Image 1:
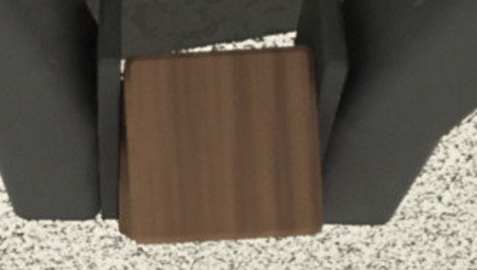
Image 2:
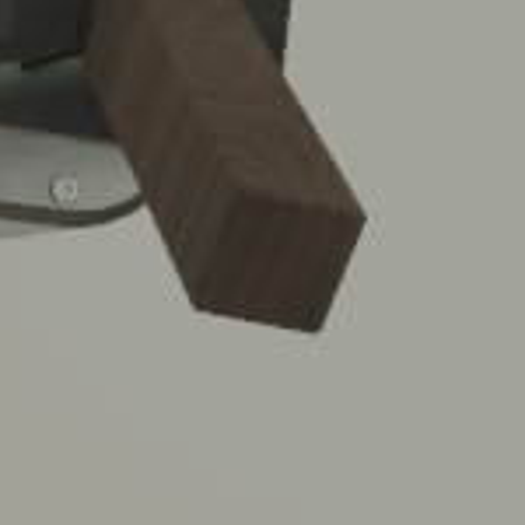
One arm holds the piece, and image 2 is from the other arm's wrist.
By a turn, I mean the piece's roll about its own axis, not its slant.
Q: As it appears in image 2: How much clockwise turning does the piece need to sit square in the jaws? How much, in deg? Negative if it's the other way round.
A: -4
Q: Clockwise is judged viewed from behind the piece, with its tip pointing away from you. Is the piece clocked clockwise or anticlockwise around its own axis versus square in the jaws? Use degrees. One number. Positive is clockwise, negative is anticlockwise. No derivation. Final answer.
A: -4
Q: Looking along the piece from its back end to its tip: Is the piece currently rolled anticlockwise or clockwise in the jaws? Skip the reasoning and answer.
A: anticlockwise
